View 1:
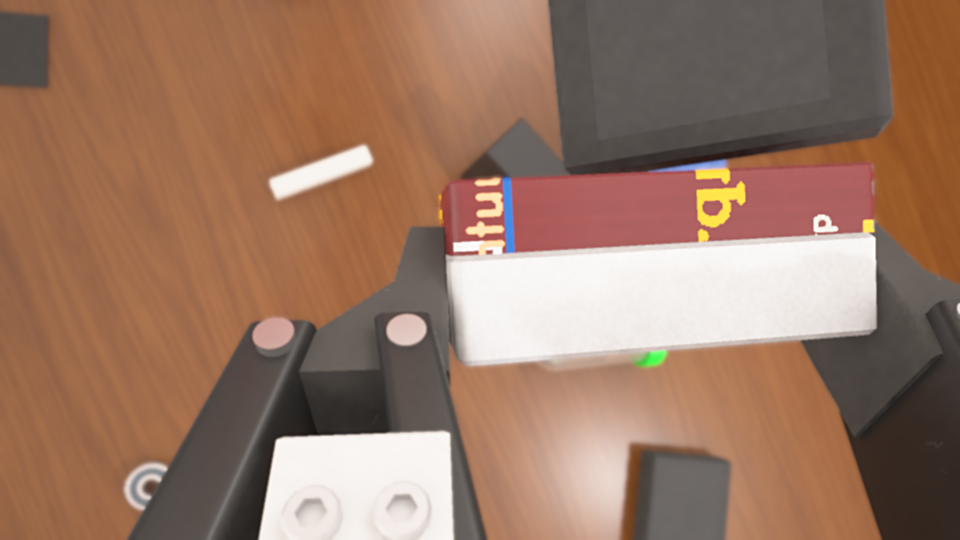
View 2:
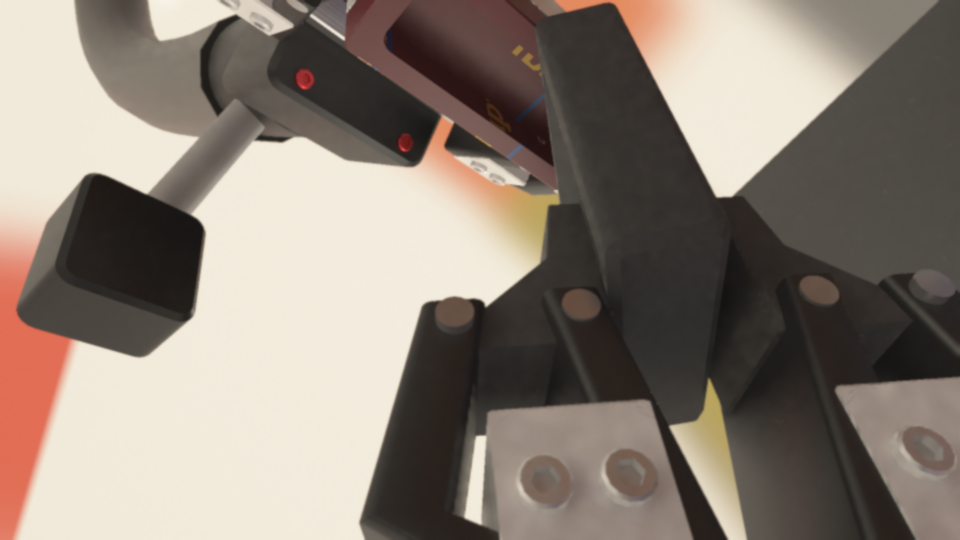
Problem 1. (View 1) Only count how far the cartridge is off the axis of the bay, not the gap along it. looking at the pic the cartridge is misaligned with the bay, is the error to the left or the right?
to the right
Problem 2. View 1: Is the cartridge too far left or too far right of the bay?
right
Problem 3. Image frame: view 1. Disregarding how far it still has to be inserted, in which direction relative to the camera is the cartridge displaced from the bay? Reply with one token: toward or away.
away
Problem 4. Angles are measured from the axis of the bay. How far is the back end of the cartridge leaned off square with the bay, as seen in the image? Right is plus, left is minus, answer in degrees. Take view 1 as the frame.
-2.7°
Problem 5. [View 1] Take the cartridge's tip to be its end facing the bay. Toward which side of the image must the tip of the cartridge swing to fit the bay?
Left
